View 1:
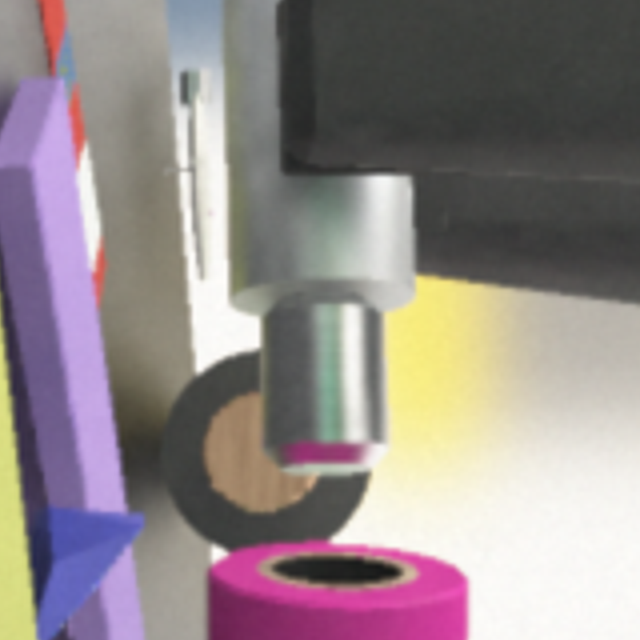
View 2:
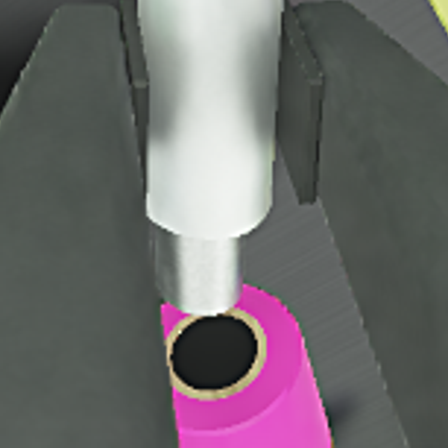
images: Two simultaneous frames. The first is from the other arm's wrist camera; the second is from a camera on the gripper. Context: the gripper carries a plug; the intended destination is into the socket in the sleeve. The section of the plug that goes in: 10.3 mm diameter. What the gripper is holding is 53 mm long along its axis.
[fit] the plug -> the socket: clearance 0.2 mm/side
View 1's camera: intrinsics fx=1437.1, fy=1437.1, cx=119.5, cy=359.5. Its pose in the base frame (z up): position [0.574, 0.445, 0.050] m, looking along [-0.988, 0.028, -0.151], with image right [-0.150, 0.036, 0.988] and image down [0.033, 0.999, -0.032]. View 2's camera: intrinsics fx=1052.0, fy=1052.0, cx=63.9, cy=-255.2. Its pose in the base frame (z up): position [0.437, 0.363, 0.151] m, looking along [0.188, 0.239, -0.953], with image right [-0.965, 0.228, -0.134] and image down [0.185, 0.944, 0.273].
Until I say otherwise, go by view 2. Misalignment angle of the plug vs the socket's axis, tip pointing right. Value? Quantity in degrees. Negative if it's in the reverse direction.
-16.5

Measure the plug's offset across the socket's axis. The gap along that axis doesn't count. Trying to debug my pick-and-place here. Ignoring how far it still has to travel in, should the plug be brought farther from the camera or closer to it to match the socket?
Closer

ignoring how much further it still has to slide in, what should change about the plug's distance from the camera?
make it closer
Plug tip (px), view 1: (326,469)
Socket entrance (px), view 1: (336,570)
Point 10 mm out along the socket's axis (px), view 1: (338,447)
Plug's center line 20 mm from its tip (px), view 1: (318,230)
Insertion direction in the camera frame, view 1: [0.00, 1.00, 0.09]
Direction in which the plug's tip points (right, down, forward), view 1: [0.01, 0.98, -0.20]
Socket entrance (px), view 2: (213,351)
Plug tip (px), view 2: (198,291)
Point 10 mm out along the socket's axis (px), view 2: (192,286)
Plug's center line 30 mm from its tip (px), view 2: (206,68)
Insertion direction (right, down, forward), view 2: [0.29, 0.92, 0.27]
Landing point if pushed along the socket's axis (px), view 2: (215,344)
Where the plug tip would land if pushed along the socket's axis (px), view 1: (325,568)

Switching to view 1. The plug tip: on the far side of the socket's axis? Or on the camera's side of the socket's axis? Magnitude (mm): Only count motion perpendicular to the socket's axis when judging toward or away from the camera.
Far side, 0.3 mm

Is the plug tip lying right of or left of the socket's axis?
Left

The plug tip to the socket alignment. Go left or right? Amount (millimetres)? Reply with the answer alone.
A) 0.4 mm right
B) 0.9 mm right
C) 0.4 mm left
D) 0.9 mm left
B
